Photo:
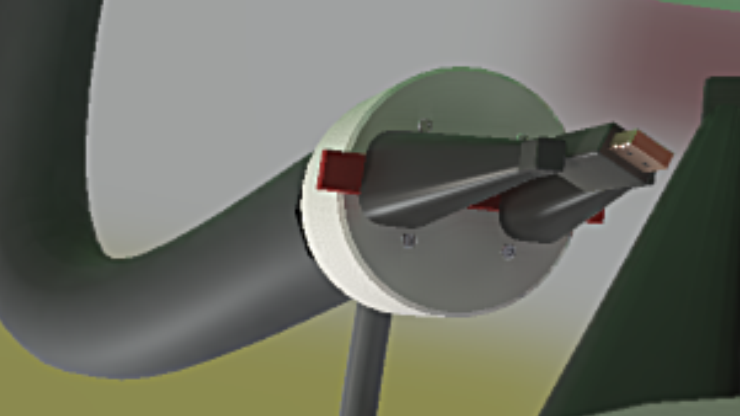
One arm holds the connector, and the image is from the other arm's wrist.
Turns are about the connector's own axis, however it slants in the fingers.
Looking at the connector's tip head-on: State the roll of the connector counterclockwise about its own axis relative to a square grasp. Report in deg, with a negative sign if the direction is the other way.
-23
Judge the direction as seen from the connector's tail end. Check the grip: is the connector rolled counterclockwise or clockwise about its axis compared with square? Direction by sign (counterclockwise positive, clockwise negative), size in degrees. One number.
23
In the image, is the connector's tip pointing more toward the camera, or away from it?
Toward
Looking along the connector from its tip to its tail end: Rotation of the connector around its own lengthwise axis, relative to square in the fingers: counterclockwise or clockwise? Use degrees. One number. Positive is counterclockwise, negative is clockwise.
-23
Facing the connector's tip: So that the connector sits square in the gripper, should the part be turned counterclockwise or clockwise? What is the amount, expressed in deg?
Counterclockwise, 23 deg
